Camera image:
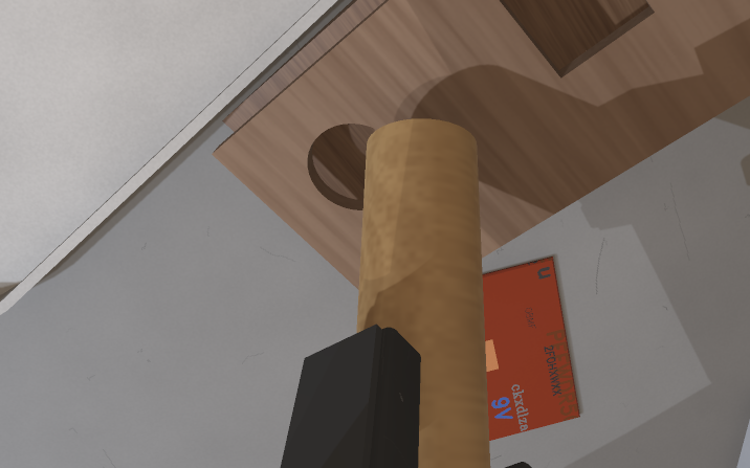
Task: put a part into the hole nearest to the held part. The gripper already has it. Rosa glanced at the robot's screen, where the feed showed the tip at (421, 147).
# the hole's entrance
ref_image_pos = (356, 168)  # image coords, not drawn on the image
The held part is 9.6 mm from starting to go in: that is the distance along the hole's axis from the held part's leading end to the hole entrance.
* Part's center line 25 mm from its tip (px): (421, 274)
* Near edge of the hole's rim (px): (368, 126)
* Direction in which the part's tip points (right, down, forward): [0.01, -0.88, 0.47]
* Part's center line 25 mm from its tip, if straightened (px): (406, 221)
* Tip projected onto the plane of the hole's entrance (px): (426, 126)

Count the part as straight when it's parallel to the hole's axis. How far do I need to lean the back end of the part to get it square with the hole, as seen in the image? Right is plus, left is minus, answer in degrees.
-13.3°

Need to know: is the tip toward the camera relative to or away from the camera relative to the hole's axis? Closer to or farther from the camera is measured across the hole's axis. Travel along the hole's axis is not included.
Toward

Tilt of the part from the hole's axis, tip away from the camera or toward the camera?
Toward
